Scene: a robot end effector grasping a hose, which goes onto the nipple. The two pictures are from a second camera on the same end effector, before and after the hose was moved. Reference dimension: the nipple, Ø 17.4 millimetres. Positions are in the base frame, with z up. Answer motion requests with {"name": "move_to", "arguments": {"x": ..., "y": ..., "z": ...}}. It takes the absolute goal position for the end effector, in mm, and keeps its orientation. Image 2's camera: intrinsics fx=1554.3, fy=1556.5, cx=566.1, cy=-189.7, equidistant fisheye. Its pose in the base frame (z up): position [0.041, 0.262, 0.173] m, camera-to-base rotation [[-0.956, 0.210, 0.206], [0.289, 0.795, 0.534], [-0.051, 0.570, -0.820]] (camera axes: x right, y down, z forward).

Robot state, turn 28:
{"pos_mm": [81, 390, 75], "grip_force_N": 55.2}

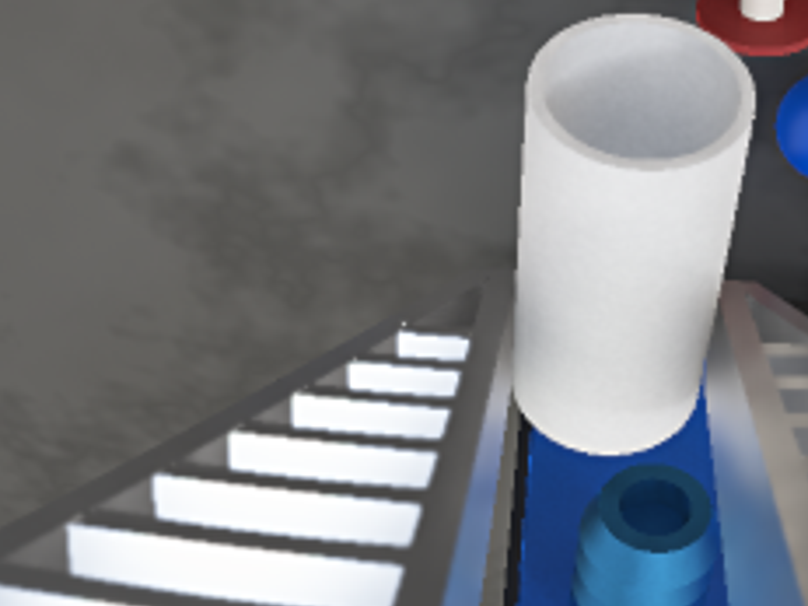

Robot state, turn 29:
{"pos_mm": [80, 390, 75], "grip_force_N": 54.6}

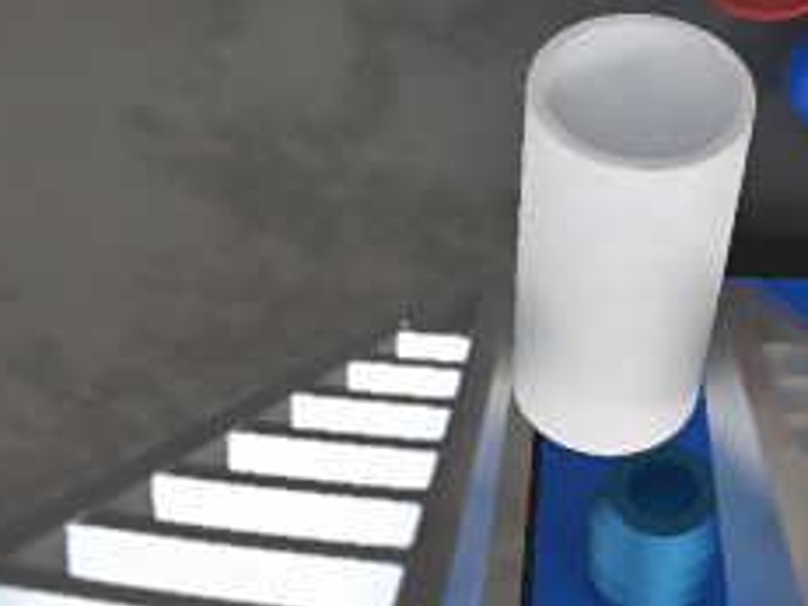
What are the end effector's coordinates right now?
[80, 390, 75]
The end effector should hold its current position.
{"name": "move_to", "arguments": {"x": 80, "y": 390, "z": 75}}
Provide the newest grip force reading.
54.6 N
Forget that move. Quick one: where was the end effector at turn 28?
[81, 390, 75]
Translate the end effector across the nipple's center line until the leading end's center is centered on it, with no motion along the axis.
{"name": "move_to", "arguments": {"x": 72, "y": 393, "z": 75}}
